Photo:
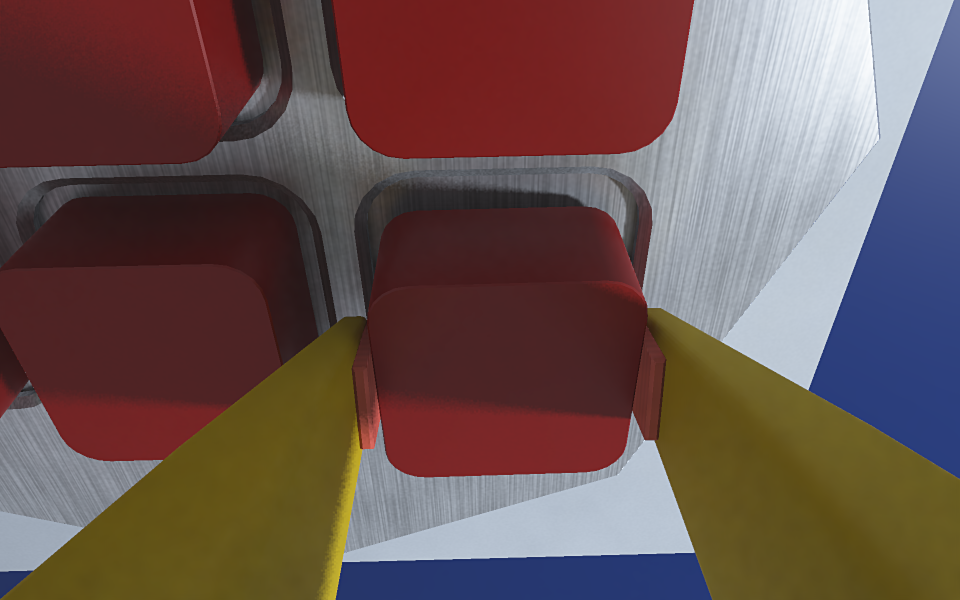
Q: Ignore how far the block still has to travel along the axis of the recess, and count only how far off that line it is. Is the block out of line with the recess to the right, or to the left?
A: left

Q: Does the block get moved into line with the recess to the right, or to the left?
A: right

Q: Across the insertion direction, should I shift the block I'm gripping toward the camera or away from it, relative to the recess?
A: I should shift it toward the camera.

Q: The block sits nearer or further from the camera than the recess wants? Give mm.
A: Further, 2 mm.
